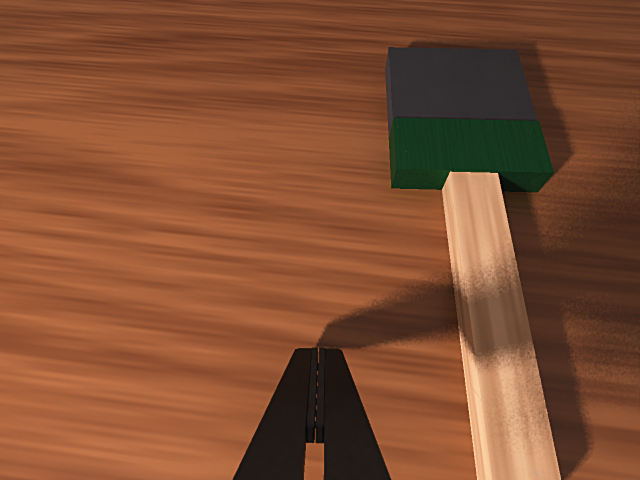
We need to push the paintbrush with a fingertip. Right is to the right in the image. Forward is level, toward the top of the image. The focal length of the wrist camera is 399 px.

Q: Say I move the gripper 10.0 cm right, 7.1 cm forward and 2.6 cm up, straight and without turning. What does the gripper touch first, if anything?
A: Nothing
